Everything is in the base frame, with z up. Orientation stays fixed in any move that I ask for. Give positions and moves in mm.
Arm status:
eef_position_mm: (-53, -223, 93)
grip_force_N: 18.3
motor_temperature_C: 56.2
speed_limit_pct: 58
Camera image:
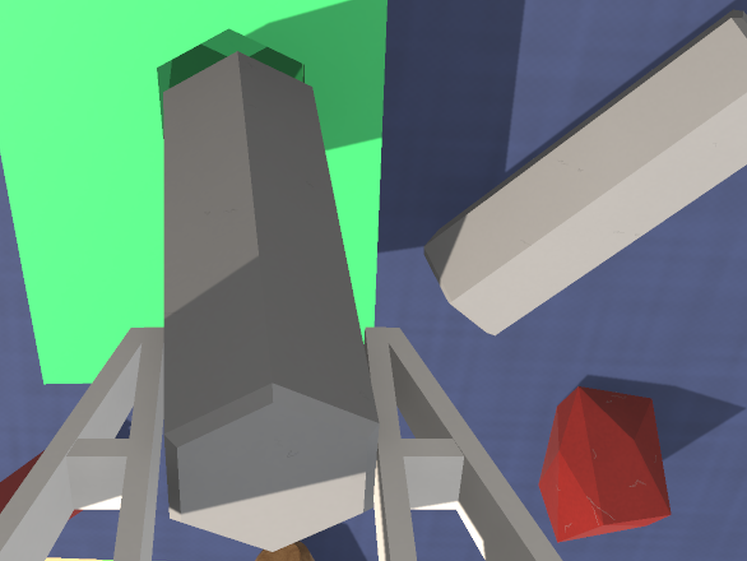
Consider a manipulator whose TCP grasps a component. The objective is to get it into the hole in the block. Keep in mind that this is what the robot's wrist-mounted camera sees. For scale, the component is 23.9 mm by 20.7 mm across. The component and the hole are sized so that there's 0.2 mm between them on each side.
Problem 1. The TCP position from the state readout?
(-53, -223, 93)
